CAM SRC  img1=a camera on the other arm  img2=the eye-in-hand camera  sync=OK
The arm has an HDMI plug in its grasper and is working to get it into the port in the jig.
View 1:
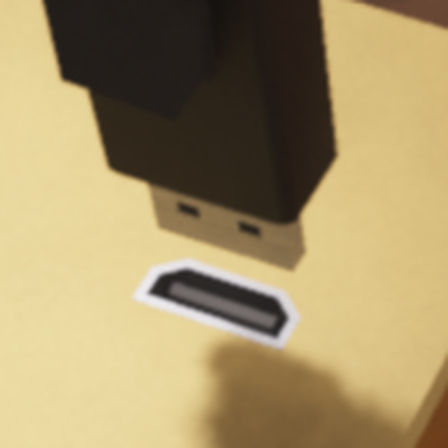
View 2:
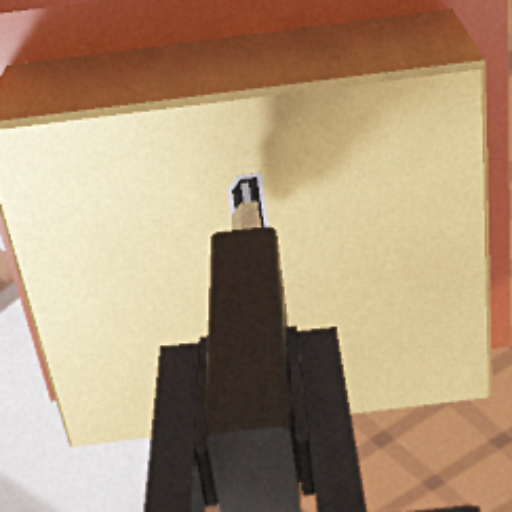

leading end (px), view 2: (248, 235)
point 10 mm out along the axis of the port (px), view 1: (210, 228)
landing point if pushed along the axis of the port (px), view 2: (247, 198)
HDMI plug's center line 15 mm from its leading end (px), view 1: (213, 111)

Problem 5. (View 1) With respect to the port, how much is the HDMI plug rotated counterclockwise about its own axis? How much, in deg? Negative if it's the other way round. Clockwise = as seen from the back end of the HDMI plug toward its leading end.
-1

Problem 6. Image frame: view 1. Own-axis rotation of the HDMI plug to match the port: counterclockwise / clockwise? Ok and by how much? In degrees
counterclockwise, 1°

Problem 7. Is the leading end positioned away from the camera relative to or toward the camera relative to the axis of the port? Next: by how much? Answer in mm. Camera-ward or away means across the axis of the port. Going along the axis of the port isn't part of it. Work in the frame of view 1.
toward, 1.6 mm
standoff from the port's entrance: 10.4 mm
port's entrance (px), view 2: (248, 211)

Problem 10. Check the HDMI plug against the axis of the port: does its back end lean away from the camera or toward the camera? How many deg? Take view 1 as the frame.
away, 2°
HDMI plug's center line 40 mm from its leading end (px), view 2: (254, 450)
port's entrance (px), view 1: (221, 299)

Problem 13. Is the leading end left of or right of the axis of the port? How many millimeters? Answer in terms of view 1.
right, 2.3 mm

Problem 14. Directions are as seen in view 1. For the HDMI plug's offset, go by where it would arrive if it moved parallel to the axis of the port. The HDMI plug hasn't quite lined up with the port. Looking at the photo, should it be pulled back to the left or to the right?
It should be pulled back to the left.
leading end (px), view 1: (236, 235)
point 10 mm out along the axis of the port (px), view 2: (250, 247)
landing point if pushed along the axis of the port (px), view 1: (247, 309)
